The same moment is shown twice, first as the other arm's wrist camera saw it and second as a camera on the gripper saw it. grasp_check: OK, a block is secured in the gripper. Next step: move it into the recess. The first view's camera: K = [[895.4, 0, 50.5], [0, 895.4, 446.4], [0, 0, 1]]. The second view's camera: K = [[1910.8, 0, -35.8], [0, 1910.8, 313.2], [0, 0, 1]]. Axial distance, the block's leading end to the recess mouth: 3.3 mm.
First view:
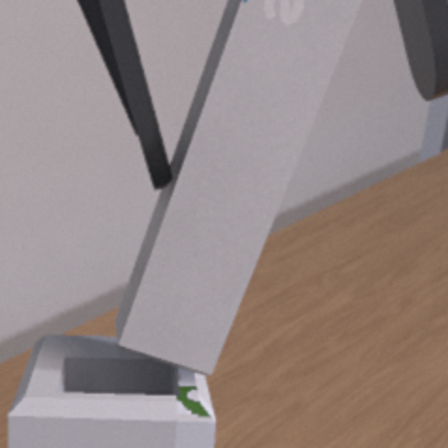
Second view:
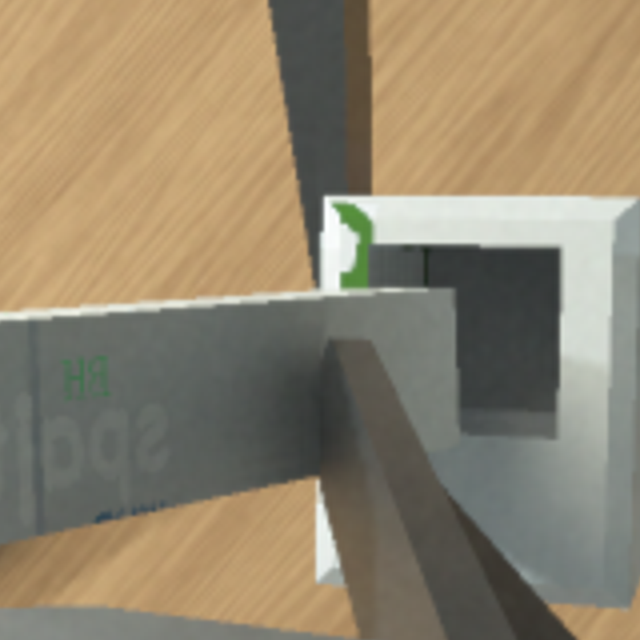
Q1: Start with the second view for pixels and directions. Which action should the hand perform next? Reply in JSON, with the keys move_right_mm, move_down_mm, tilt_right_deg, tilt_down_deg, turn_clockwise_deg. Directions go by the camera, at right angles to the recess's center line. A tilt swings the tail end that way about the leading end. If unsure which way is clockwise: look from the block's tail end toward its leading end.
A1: {"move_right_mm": 6.0, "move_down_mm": -2.3, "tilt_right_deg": 17, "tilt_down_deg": -1, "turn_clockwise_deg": 3}
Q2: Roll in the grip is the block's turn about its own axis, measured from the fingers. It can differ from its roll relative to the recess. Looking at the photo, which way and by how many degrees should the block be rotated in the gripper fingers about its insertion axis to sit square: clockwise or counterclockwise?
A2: clockwise, 5°
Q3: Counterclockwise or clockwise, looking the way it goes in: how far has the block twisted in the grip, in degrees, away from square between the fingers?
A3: counterclockwise, 5 degrees
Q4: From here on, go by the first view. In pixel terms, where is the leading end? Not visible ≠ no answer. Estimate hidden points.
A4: [159, 350]
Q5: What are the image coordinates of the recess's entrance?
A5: [118, 375]
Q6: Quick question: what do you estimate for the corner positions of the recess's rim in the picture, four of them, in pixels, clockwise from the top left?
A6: [64, 357], [174, 359], [180, 396], [56, 392]
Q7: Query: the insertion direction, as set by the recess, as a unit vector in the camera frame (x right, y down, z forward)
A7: [0.00, 0.92, 0.38]
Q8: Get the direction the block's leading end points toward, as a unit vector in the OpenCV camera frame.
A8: [-0.30, 0.88, 0.36]
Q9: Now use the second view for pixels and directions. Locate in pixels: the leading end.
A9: [388, 365]
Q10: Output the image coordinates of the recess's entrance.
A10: [461, 339]
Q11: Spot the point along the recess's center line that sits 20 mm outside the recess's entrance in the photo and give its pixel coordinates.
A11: [424, 349]
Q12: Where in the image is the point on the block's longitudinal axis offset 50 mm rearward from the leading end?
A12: [50, 411]
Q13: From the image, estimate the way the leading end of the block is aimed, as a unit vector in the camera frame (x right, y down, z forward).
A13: [0.65, -0.04, 0.76]
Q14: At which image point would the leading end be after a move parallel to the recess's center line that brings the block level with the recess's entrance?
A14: [394, 364]
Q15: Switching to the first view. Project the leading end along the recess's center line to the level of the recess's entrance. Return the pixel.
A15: [158, 371]
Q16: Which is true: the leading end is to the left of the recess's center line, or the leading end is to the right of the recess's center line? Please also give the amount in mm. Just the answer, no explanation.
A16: right, 6 mm
